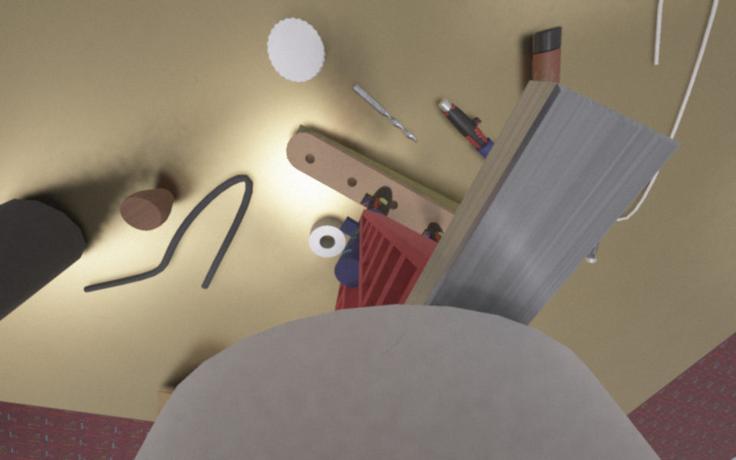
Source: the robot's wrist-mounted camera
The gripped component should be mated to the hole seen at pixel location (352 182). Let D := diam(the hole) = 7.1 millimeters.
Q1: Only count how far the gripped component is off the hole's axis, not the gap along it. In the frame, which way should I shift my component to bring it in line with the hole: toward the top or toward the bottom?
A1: bottom
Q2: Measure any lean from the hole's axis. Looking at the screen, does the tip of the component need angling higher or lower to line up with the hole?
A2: Lower
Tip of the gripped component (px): x=386, y=189
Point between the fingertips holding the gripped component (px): x=365, y=235
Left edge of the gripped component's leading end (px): x=381, y=188
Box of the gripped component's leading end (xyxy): [381, 184, 391, 194]
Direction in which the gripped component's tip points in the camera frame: [0.19, -0.45, 0.87]
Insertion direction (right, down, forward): [0.12, -0.36, 0.92]
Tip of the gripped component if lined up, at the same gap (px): x=344, y=191
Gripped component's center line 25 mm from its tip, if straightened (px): x=383, y=200
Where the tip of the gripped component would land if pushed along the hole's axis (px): x=389, y=180
